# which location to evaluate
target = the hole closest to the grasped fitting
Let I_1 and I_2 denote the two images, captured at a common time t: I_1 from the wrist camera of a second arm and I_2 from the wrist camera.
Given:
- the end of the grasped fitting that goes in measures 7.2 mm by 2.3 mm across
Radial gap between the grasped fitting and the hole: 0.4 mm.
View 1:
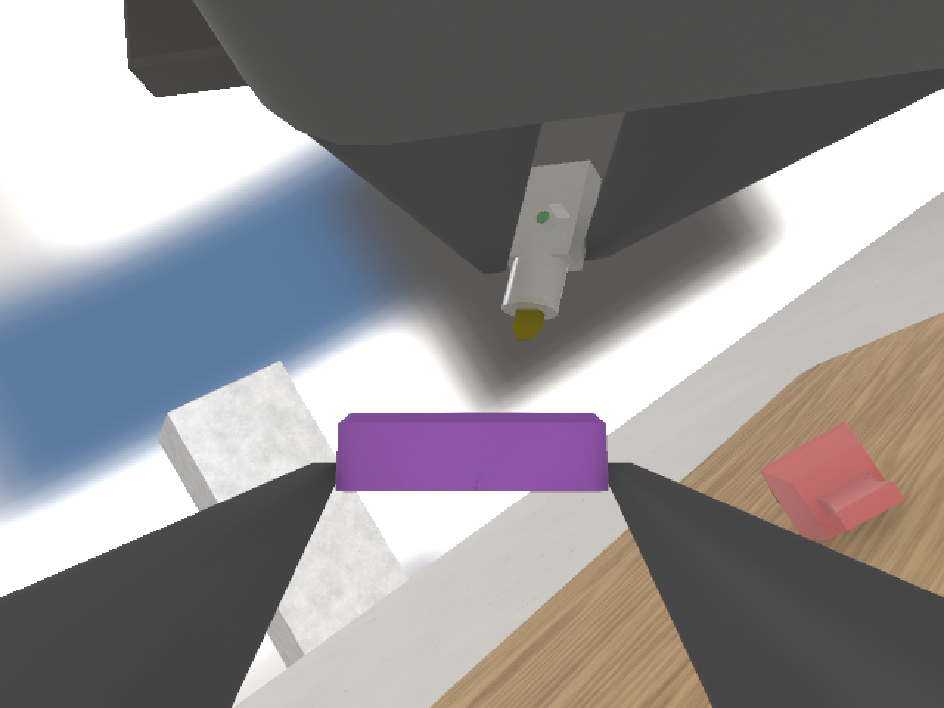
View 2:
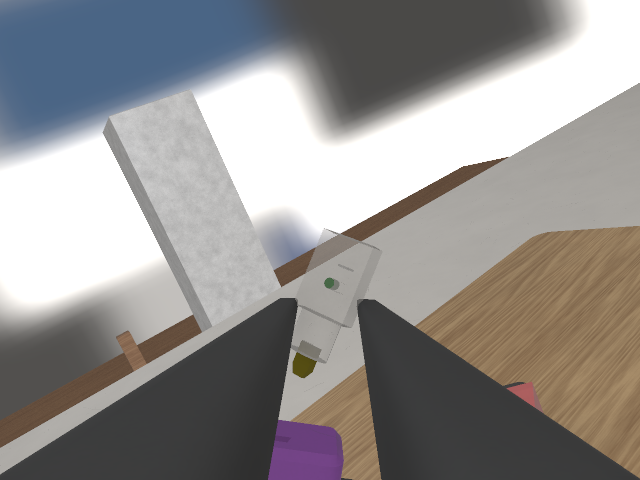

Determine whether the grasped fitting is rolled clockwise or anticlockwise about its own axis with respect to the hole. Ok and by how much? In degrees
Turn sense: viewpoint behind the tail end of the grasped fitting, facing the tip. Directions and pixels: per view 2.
31° clockwise
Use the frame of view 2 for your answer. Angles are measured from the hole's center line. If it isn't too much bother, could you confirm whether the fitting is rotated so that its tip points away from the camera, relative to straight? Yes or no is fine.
No
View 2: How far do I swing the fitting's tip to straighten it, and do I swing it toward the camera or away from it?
8°, away from the camera
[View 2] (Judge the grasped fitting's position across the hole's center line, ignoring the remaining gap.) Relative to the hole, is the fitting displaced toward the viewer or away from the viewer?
Away from the viewer
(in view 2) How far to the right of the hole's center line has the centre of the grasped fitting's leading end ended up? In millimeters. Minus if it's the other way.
3.4
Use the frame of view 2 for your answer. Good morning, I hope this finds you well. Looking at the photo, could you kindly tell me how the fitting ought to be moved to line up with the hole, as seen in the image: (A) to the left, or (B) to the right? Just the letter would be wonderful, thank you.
A
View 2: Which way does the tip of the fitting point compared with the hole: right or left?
Left
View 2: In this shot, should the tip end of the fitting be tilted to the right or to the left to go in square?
It should be tilted to the right.
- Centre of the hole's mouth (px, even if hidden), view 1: [508, 415]
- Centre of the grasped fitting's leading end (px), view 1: [522, 339]
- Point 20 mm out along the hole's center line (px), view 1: [507, 324]
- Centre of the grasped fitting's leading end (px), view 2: [297, 375]
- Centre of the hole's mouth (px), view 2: [277, 438]
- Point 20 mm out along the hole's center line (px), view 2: [286, 373]
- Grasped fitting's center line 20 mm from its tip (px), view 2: [322, 314]
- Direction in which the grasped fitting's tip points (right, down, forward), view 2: [-0.38, 0.92, -0.04]
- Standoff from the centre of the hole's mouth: 17.9 mm
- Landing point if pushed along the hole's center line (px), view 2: [289, 431]
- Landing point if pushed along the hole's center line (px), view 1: [523, 418]
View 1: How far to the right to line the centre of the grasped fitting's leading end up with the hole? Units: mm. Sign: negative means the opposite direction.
-3.2
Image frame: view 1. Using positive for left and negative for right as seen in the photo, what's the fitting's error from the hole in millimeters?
-3.2 mm
